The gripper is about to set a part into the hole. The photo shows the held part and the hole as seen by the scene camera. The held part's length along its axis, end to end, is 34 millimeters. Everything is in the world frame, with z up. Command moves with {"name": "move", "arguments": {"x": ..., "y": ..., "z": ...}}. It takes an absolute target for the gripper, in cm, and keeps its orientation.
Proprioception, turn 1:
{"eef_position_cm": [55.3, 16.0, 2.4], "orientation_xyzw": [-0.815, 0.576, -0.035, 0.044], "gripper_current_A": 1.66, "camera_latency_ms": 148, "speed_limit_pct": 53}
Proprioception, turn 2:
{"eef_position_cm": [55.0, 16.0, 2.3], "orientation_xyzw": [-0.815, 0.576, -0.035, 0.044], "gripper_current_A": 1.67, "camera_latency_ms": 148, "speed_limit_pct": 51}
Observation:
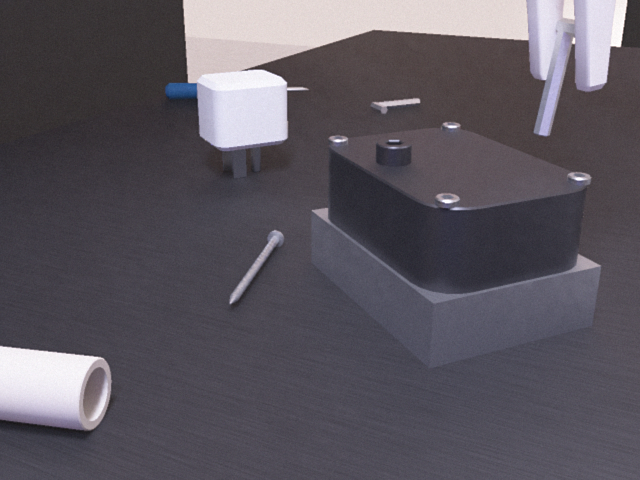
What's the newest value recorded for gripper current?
1.67 A
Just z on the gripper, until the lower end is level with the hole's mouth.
{"name": "move", "arguments": {"x": 55.0, "y": 16.0, "z": 2.1}}
